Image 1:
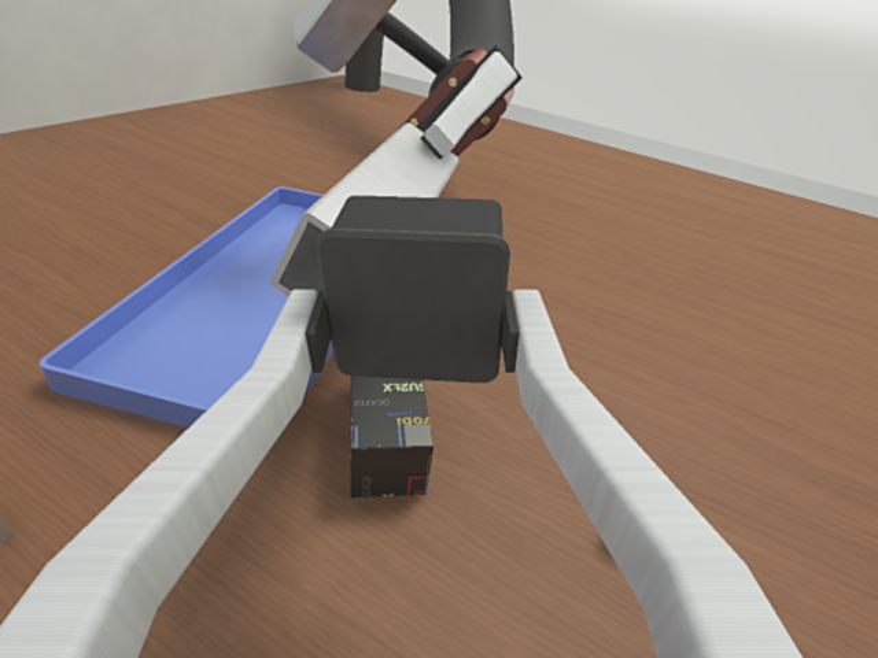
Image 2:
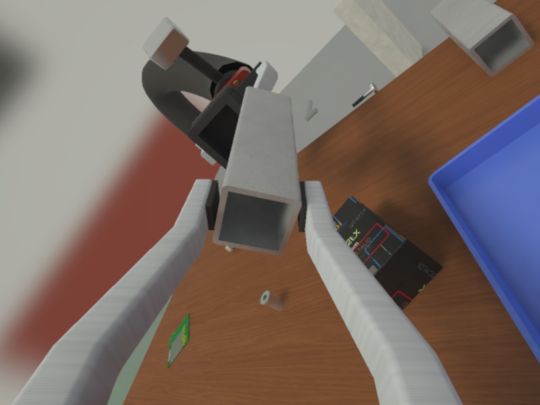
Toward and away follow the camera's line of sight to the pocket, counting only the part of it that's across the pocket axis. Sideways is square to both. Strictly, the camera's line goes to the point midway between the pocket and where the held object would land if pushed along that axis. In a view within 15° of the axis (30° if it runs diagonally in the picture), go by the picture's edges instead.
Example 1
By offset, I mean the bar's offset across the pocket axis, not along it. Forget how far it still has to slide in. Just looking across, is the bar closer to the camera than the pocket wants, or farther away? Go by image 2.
closer
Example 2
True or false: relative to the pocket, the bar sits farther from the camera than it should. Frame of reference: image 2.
False
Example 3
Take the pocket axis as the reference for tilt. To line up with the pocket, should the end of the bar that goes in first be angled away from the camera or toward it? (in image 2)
away
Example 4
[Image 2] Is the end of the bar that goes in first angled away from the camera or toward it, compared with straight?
toward
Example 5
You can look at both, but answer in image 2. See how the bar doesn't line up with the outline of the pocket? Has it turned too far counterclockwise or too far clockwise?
counterclockwise
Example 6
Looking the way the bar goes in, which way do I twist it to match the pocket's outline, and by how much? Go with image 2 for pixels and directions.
Clockwise, 32°
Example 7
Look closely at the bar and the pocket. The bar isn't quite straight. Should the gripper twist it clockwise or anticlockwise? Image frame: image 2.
clockwise
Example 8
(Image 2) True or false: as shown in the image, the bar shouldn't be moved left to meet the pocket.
False
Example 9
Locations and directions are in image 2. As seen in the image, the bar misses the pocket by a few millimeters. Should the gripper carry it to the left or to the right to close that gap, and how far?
To the left, 21.9 mm
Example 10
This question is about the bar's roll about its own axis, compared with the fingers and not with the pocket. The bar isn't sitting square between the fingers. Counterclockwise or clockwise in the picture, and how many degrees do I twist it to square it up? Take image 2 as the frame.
Counterclockwise, 13°
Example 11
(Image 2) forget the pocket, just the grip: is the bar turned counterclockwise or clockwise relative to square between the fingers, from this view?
clockwise
